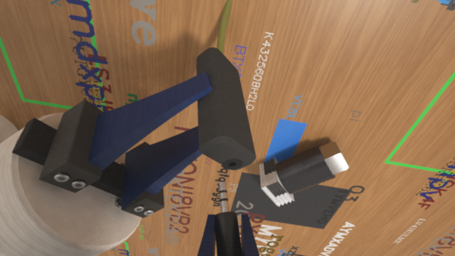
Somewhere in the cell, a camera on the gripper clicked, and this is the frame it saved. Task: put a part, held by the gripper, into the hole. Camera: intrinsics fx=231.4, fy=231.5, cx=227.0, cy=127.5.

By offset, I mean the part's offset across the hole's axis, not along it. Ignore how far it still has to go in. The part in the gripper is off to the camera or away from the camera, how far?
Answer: Away from the camera, 2 mm.
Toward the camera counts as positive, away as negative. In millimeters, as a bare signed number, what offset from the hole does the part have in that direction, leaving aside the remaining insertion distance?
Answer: -2
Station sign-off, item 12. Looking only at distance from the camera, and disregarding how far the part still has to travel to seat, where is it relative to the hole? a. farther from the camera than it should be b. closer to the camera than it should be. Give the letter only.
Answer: a
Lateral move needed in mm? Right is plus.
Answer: 5 mm
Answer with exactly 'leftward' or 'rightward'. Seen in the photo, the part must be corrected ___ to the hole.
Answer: rightward
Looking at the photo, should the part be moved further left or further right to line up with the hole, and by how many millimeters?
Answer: Further right, 5 mm
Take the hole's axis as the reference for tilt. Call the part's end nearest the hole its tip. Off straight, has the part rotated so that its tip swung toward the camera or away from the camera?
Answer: Toward the camera
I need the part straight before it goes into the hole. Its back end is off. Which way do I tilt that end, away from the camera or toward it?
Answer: Toward the camera.
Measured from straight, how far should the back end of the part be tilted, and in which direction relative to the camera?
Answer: 3°, toward the camera
